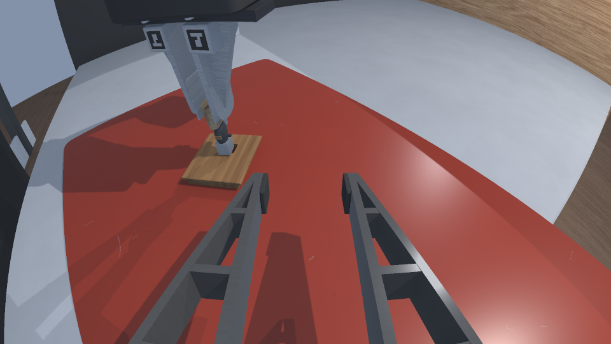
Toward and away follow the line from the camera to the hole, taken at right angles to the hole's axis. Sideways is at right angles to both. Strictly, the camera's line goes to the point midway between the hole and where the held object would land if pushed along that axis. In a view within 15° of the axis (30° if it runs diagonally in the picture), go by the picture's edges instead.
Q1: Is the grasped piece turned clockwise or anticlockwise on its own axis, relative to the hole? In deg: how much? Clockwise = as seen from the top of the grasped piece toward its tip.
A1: Hard to tell from this view: somewhere between 3 deg clockwise and 27 deg anticlockwise. I'd look again from closer, or from another side.
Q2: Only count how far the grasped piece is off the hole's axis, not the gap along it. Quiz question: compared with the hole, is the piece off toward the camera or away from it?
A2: Toward it
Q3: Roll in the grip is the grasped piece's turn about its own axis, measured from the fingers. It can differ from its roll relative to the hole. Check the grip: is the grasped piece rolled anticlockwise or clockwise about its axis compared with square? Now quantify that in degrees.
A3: Hard to tell from this view: somewhere between 1 deg clockwise and 29 deg anticlockwise. A closer look or another angle would help.
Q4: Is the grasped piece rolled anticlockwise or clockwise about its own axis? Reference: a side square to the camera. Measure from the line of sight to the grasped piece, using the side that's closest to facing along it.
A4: clockwise
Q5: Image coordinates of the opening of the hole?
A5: (228, 148)
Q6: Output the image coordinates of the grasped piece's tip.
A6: (226, 150)
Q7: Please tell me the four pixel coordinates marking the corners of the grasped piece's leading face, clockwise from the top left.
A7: (222, 146), (234, 146), (230, 155), (218, 154)
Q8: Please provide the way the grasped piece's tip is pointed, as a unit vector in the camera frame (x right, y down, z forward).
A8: [0.04, 0.71, 0.71]
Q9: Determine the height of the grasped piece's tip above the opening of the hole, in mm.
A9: 1.6
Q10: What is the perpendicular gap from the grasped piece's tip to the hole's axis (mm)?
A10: 4.9
